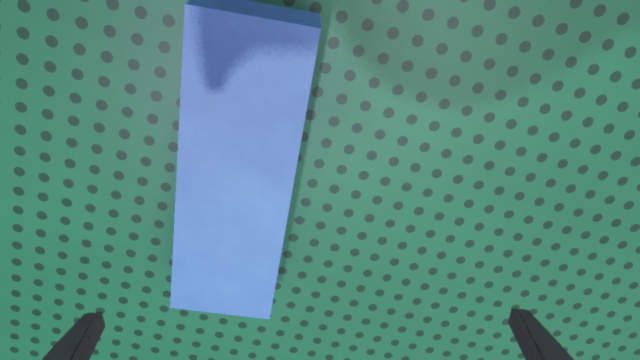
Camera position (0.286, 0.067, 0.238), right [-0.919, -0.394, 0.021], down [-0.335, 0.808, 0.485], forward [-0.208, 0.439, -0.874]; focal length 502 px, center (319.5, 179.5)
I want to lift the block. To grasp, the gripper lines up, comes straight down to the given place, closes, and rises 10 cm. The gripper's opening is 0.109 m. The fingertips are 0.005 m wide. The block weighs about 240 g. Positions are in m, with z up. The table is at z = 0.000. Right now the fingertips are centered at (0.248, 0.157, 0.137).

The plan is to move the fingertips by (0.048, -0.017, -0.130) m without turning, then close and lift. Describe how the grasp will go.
It's held firmly, and lifts cleanly.

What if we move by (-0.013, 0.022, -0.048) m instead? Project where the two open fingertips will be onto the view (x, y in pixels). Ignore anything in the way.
(173, 276) and (461, 274)

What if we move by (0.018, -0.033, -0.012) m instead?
(74, 171) and (505, 171)

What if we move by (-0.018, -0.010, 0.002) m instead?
(179, 317) and (590, 313)

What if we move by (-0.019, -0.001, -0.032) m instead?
(198, 260) and (525, 258)

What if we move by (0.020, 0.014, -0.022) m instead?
(54, 280) and (405, 278)

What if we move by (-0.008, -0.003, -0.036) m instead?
(169, 239) and (497, 237)
